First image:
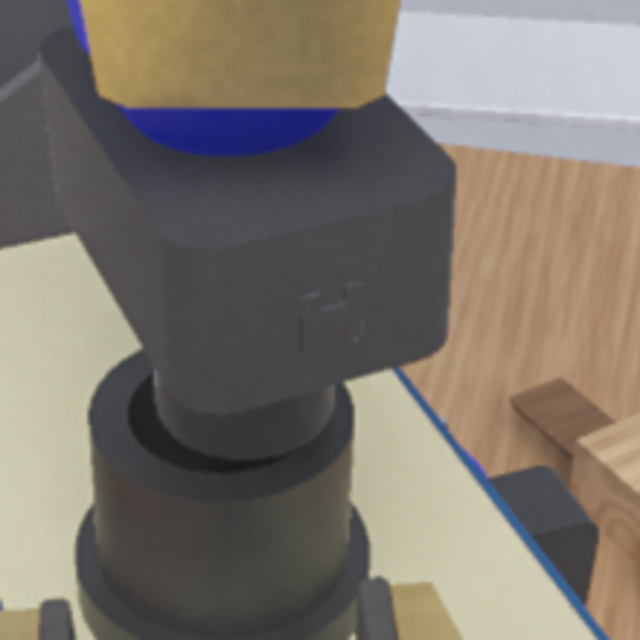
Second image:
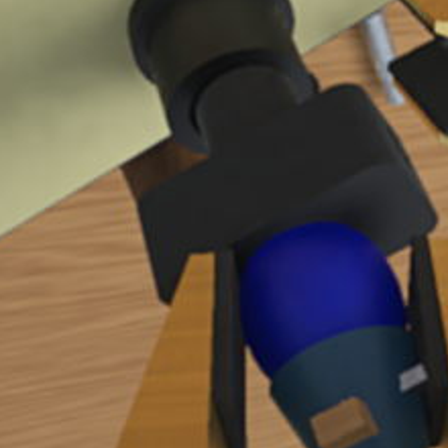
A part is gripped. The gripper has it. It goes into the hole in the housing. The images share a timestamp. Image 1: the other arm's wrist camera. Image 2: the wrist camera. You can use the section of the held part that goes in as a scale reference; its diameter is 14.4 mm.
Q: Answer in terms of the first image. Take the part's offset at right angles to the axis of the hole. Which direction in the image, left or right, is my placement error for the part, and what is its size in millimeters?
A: Right, 2.0 mm

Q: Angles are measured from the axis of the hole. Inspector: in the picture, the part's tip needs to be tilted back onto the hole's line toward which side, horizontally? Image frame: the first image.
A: Left

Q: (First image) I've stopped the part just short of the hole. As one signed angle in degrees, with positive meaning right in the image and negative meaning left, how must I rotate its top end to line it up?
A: 2°

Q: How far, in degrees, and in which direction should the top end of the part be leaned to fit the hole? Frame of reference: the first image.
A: 2° to the right
